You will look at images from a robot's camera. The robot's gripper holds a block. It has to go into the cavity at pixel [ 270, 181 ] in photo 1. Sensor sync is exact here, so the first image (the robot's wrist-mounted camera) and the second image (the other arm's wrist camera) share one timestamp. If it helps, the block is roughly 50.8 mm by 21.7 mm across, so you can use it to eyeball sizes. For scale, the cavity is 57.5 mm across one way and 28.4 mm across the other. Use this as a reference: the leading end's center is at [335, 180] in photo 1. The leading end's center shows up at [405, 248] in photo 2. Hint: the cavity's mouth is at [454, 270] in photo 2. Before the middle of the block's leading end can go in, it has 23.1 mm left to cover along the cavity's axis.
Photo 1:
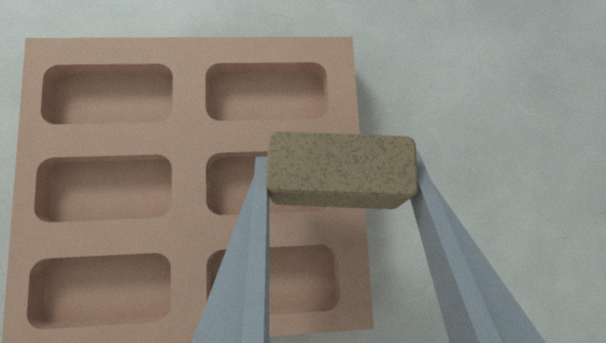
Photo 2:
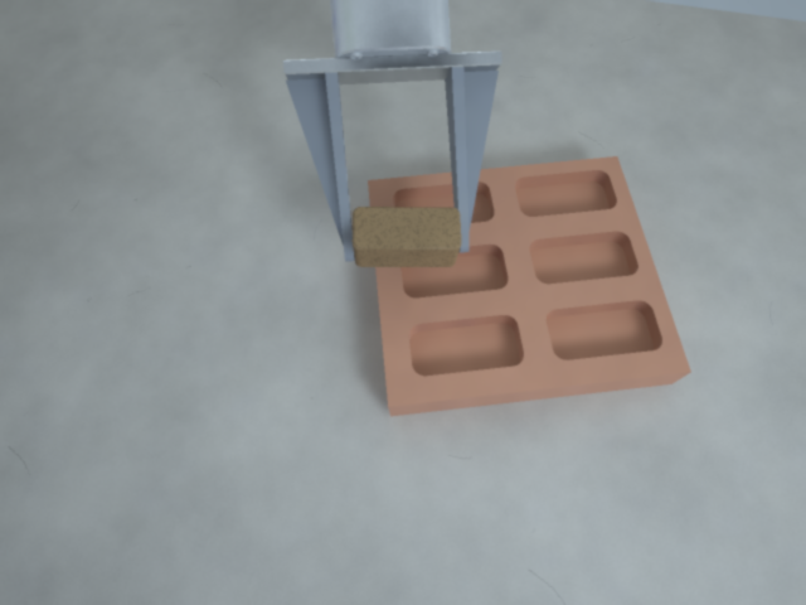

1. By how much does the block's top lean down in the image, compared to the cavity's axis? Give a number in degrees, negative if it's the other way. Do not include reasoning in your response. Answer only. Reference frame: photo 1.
-6

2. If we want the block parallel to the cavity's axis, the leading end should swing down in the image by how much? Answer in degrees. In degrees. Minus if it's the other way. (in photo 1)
-6

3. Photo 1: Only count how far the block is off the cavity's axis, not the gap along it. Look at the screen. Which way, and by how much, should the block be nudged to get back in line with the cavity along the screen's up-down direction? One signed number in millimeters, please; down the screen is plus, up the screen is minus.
-2.6 mm

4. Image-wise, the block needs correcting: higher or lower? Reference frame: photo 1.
Higher

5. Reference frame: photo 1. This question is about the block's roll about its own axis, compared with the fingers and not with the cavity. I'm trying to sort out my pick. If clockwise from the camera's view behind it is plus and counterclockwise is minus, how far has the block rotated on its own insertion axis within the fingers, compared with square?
5°

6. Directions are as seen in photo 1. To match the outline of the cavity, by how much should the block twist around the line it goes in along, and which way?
Anticlockwise, 5°.

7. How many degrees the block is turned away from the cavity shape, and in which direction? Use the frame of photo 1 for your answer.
5° clockwise

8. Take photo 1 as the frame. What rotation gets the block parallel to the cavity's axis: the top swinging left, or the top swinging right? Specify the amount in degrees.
3° right
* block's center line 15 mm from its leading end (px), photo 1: [339, 170]
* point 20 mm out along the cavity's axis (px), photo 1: [269, 174]
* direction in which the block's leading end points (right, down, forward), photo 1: [-0.02, 0.28, 0.96]
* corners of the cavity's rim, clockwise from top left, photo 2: [399, 253], [501, 243], [510, 288], [404, 299]
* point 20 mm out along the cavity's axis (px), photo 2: [456, 252]
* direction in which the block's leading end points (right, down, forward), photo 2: [-0.06, 0.31, 0.95]
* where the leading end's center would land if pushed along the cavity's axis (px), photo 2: [406, 269]
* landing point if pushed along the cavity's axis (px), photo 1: [327, 187]
